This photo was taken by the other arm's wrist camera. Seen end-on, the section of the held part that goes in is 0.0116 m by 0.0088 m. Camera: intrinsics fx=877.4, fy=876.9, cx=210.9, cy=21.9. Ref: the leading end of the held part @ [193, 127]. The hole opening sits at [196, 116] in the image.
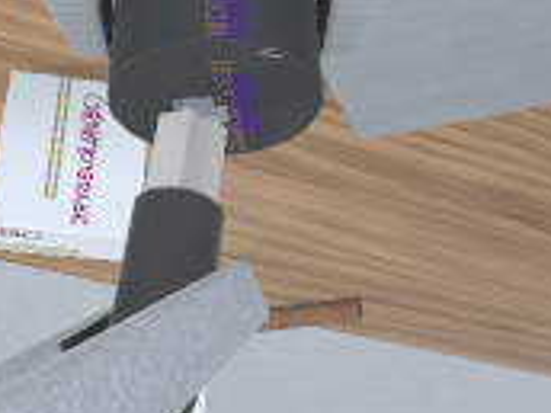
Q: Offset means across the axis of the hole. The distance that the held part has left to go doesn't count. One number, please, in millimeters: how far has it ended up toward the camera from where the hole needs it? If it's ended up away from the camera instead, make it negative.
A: +5 mm
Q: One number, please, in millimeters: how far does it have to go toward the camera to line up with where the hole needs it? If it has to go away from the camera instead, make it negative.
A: -5 mm
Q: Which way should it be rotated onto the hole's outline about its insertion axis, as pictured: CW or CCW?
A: CW
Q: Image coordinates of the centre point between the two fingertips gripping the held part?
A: [189, 309]
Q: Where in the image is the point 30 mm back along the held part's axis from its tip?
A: [165, 295]
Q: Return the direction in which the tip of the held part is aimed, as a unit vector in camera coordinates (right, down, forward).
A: [0.13, -0.80, 0.59]
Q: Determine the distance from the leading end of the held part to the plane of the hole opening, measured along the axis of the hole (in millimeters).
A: 5 mm
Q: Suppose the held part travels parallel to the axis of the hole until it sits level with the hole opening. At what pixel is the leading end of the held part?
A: [193, 102]
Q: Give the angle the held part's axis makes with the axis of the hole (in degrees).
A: 7.6°
